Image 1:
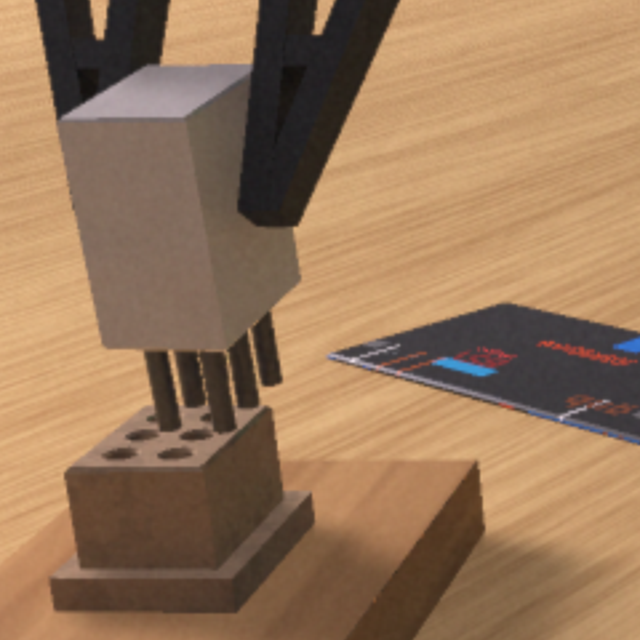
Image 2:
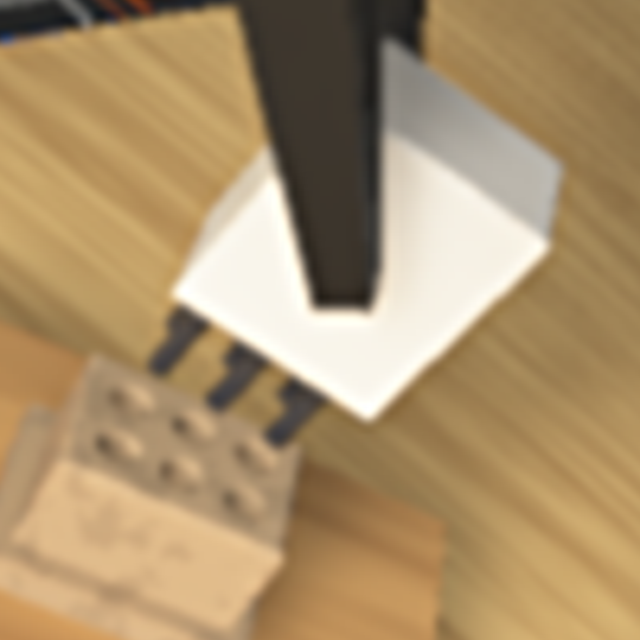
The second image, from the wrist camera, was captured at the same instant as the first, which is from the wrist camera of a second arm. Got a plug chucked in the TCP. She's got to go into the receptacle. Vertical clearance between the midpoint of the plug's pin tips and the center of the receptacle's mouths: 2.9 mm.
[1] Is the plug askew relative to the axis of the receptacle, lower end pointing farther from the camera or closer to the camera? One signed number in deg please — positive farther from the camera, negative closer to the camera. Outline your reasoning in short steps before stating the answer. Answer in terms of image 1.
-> If it were straight, the plug would be seen about 74° from end-on
It's seen about 68° from end-on
Its tail end leans 74 - 68 = 6° closer to the camera, so its lower end points farther from the camera
Final answer: 6

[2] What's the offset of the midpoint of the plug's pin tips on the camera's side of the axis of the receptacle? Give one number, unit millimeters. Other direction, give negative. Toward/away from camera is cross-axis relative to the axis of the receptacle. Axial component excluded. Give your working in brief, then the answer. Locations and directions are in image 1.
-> Image 1: lower end at [222, 404], receptacle at [171, 434]
Image 2: lower end at [224, 382], receptacle at [188, 451]
Let g be the gap along the axis, d the offset away from image 1's camera, and s the offset to the right in image 1
s ≈ 4.7 mm
In image 1 it looks 2.0 mm out along the axis: 0.96 g + 0.29 d = 2.0
In image 2 it looks -0.7 mm across the axis (right is positive): -0.8 d - 0.6 s = -0.7
Solving: g = 2.9 mm, d = -2.6 mm
Final answer: 2.6

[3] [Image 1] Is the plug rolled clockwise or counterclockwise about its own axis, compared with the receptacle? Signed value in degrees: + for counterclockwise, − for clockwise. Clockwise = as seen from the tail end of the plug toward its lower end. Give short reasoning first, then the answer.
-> Across its lower end, its midline runs from [188, 403] to [256, 405]
Matched to the receptacle, that would run from [186, 404] to [257, 404]
So it's rolled about 4° clockwise
Final answer: -4

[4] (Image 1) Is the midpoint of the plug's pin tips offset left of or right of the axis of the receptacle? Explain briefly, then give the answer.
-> Lower end at [222, 404], receptacle at [171, 434]
Gap along the axis ≈ 2.9 mm
Pushed straight in, it lands at [226, 436]
Its miss has a component of 54.6 px right
Scale that way ≈ 11.61 px/mm
Offset = 54.6 / 11.61 = 4.7 mm
Final answer: right

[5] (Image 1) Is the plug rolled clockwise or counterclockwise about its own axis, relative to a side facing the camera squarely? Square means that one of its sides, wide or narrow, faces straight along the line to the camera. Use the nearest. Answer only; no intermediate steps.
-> clockwise

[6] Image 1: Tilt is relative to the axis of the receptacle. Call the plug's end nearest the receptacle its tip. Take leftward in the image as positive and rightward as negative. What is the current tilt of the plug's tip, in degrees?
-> -2°
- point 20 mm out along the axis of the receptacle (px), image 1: [137, 212]
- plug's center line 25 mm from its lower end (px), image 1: [170, 126]
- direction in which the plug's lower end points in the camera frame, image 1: [0.07, 0.89, 0.45]
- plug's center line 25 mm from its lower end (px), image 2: [431, 162]
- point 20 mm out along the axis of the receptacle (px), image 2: [321, 265]
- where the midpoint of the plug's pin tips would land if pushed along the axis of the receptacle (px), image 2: [206, 408]

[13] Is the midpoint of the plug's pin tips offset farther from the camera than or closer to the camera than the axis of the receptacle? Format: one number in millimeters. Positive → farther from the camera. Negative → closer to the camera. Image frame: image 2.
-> 5.3

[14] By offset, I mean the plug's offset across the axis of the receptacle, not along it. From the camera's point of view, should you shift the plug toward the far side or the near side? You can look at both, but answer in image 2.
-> The near side
